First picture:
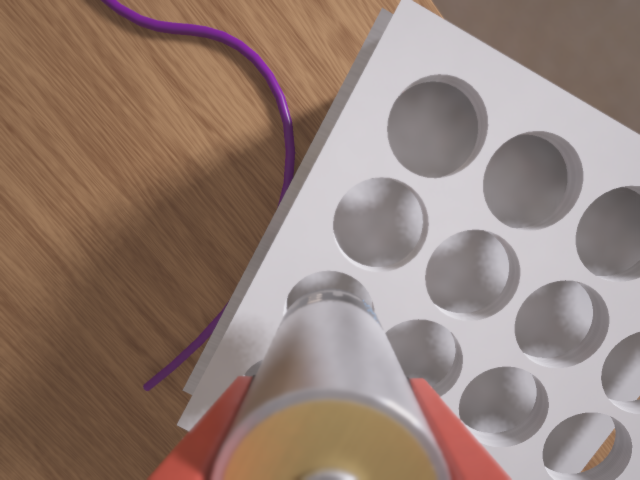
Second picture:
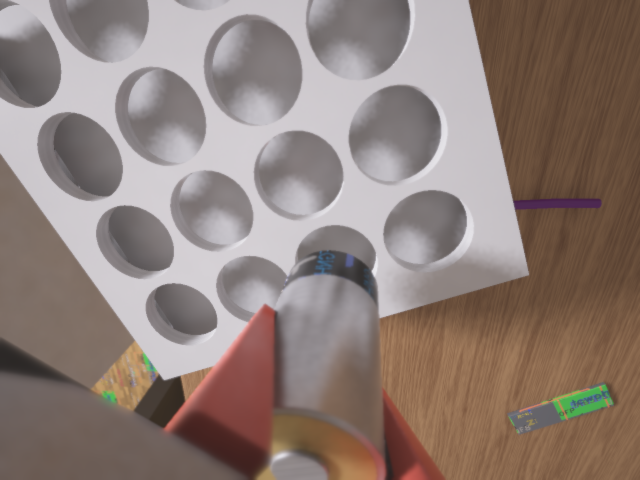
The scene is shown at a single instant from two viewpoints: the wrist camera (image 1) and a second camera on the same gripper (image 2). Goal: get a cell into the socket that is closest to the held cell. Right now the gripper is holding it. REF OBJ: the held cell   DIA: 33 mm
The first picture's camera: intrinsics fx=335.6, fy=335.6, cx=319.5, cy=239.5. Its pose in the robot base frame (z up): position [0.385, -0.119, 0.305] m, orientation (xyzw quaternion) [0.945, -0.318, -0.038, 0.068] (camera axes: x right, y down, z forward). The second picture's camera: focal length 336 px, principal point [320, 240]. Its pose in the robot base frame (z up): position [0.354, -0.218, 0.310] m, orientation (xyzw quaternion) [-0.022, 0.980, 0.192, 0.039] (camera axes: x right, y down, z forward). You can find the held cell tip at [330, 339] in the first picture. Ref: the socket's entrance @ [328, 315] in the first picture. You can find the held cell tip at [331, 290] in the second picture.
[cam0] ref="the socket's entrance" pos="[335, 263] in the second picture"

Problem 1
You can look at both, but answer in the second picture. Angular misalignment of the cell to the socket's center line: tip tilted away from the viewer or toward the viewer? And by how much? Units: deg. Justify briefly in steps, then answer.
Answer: If it were straight, the cell would be seen about 31° from end-on
It's seen about 35° from end-on
Its tail end leans 35 - 31 = 4° away from the viewer, so its tip points toward the viewer
=> Toward, 4°

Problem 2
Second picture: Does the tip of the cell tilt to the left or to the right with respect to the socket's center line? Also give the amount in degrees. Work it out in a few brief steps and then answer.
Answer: Tip at [331, 290]
50 mm back along its center line: [309, 416]
If it were straight, that would be at [319, 406]
The difference has a component of 9.8 px to the left
At about 4.48 px/mm, that's 9.8 / 4.48 = 2.2 mm
Its tail end leans asin(2.2 / 50) = 3° that way, so its tip points to the right
=> Right, 3°
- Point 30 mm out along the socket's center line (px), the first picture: [328, 353]
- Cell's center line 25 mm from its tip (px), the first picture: [330, 377]
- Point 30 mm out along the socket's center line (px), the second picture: [332, 303]
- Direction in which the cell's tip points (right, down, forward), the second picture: [0.13, -0.43, 0.89]
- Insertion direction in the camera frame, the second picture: [0.08, -0.38, 0.92]
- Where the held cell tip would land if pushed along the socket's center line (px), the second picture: [334, 263]
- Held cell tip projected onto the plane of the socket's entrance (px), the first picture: [330, 314]

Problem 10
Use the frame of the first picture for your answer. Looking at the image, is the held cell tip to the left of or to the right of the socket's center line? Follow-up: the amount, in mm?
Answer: Right, 0.5 mm
